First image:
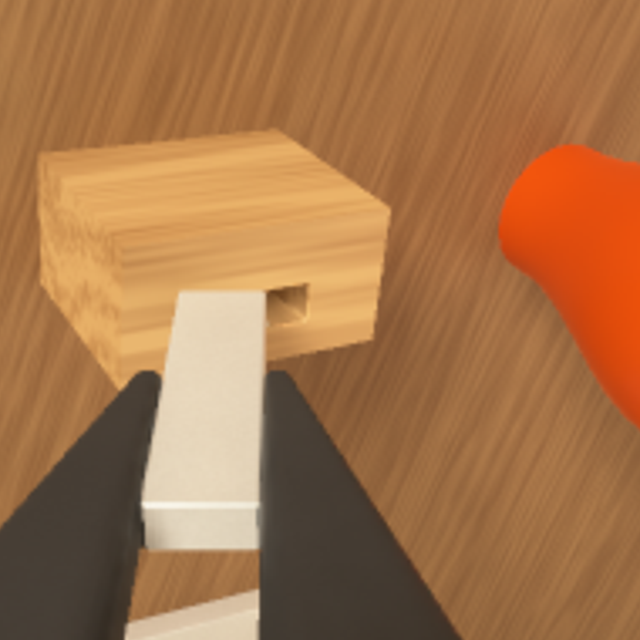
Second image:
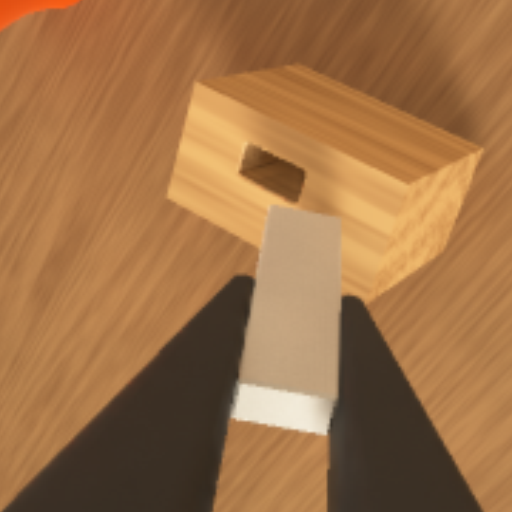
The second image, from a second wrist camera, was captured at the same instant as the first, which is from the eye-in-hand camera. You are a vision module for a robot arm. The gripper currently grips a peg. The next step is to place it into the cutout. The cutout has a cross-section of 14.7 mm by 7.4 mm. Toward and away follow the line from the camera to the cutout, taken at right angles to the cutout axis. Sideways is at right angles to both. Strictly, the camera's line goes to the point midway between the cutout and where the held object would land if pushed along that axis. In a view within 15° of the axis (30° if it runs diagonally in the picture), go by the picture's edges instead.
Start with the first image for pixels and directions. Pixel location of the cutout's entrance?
[272, 309]
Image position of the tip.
[223, 309]
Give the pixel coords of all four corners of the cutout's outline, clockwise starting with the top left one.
[235, 297], [310, 284], [306, 321], [233, 335]
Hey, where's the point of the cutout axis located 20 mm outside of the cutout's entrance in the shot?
[330, 365]
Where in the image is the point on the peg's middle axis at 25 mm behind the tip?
[215, 386]
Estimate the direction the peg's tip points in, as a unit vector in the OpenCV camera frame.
[0.01, -0.44, 0.90]
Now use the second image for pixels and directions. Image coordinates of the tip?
[302, 225]
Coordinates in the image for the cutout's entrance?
[271, 173]
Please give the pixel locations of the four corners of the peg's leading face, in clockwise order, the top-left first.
[271, 205], [339, 219], [333, 245], [266, 232]
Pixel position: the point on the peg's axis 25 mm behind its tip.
[296, 290]
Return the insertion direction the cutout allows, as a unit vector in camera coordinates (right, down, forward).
[0.46, -0.23, 0.86]
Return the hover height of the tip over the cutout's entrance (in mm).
4.9
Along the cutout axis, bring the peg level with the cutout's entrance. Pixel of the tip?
[315, 220]
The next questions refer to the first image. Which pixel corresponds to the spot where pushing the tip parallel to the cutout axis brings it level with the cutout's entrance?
[210, 296]
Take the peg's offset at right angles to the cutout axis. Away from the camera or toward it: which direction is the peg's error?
Toward the camera.
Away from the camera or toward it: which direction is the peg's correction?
Away from the camera.
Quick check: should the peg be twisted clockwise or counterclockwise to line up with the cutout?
clockwise
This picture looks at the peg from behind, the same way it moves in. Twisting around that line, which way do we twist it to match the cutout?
Clockwise.
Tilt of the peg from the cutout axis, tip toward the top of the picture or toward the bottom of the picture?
Up
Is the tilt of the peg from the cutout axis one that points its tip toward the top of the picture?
Yes
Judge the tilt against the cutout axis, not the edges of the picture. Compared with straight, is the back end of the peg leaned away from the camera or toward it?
Toward the camera
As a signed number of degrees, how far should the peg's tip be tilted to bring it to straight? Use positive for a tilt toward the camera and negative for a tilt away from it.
+22°
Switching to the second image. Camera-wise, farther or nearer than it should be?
Nearer
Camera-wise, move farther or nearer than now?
Farther
